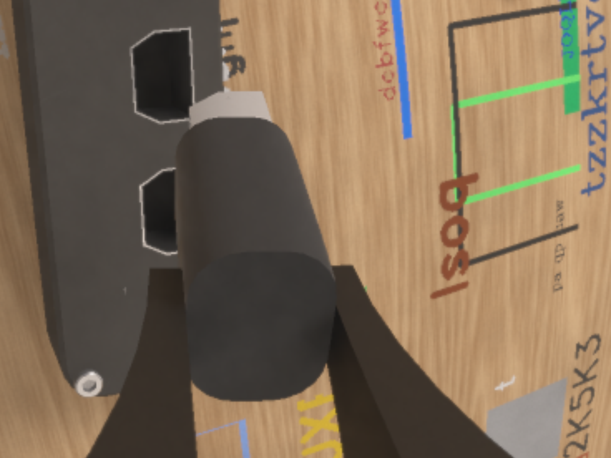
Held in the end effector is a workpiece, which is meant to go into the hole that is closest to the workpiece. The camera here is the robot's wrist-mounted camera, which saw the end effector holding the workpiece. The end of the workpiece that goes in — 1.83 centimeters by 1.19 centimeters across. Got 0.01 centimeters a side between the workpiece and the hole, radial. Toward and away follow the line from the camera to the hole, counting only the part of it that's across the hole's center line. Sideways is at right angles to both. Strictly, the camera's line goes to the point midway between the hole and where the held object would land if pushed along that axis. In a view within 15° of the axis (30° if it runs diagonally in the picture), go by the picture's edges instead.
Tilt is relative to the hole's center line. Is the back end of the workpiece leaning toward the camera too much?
Yes

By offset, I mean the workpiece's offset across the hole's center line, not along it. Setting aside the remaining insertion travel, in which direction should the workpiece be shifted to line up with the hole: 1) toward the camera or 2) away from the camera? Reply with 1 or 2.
1

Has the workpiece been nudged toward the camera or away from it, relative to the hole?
Away from it

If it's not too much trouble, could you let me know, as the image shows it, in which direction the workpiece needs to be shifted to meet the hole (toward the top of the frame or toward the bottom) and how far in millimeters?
Toward the top of the frame, 4.8 mm

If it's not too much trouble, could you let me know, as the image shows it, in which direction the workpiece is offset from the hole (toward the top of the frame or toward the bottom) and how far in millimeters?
Toward the bottom of the frame, 4.8 mm

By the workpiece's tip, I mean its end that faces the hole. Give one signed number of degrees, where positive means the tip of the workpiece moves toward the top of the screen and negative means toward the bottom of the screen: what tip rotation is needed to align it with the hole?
-19

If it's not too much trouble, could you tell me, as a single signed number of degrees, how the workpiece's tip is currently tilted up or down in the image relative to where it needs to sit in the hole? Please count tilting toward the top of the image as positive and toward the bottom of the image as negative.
+19°

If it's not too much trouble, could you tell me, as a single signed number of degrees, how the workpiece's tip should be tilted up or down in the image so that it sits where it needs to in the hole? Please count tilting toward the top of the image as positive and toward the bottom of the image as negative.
-19°
